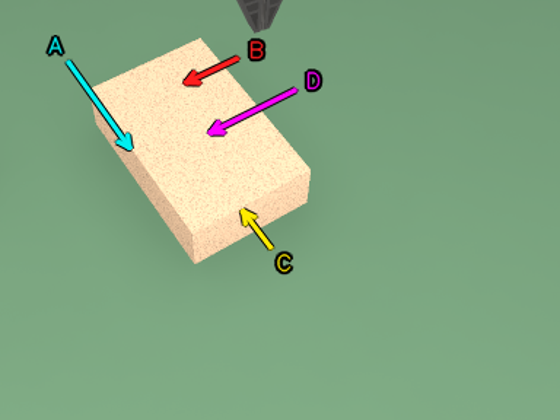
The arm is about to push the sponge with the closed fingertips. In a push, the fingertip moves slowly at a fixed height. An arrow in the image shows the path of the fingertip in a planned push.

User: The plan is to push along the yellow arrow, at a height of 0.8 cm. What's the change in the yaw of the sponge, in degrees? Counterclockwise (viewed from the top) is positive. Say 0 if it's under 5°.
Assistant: 0

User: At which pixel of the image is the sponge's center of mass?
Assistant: (197, 145)

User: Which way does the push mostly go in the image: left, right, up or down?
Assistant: up

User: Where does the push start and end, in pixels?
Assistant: From (270, 247) to (243, 211)
